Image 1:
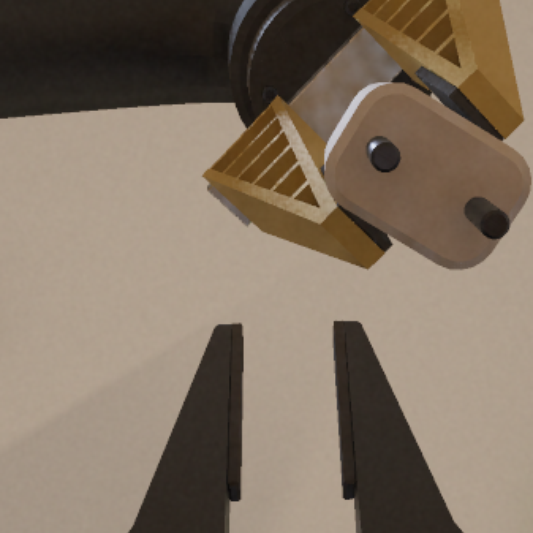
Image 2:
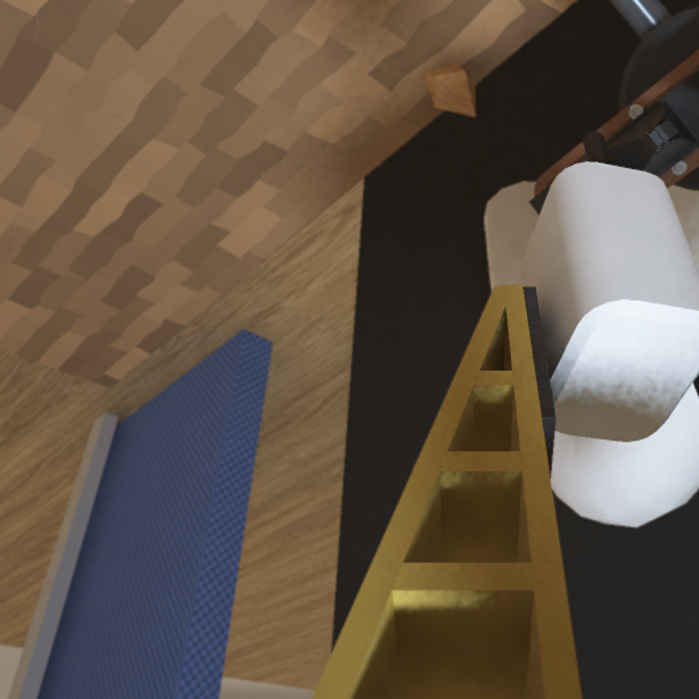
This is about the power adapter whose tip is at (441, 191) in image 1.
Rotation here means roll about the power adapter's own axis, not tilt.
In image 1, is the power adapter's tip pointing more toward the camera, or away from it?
toward
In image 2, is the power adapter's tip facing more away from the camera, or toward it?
away
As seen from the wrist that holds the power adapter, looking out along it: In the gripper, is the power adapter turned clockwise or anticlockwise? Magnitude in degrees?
clockwise, 13.7°
